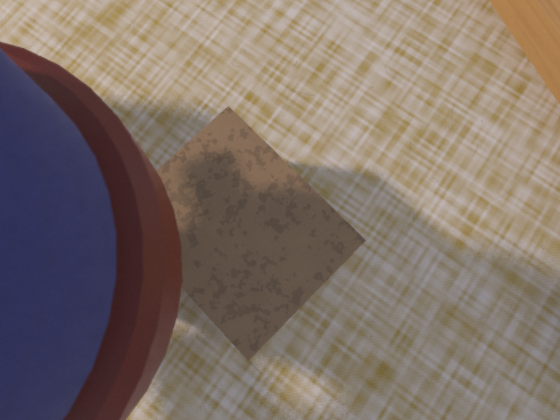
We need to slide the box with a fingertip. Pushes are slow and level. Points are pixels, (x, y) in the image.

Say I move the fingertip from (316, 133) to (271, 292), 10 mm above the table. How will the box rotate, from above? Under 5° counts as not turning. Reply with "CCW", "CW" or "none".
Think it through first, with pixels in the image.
In the image, it goes mostly down.
The center of mass is at (238, 235). Projected to the push's height, it's at (238, 240).
The push's line passes right of the center of mass.
Pushing down, right of the center of mass, turns it clockwise.
Answer: CW
